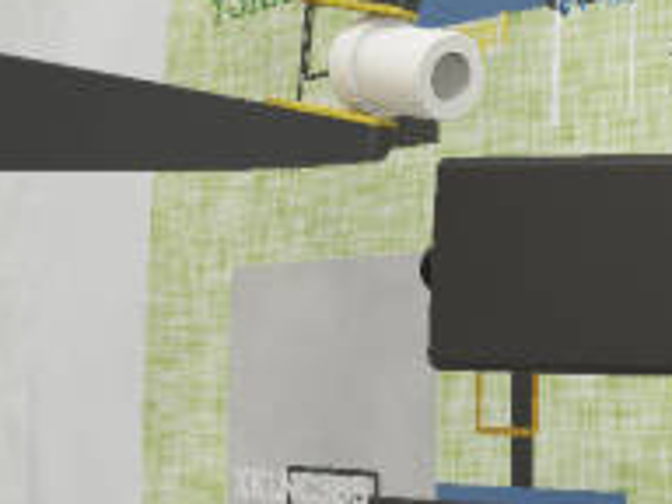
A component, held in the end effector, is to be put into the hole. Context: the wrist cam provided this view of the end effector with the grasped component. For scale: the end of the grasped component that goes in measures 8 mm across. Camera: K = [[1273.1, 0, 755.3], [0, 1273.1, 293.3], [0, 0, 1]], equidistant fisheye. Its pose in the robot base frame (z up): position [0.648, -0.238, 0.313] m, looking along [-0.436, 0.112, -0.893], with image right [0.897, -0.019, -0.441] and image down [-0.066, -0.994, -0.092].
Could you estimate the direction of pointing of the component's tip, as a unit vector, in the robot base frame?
[-0.99, 0.10, -0.14]
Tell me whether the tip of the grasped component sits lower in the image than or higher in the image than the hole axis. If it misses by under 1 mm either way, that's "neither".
lower
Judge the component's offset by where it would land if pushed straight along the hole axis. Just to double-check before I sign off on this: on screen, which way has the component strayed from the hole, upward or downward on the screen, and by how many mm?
Downward, 30.9 mm
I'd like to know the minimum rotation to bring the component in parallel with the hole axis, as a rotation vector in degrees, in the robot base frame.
[2, 0, -12]
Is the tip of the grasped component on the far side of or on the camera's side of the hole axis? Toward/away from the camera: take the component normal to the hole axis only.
camera's side
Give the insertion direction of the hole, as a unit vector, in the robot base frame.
[-0.94, 0.30, -0.14]
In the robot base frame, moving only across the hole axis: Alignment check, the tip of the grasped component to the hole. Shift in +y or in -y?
+y
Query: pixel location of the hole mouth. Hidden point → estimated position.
(451, 77)
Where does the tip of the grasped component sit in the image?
(436, 268)
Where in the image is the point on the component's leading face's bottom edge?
(434, 291)
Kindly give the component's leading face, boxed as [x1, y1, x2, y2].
[418, 244, 454, 291]
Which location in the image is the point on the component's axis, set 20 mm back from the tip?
(523, 268)
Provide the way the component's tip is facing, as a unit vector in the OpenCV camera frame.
[-0.82, -0.02, 0.57]
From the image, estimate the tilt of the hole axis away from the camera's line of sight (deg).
39.7
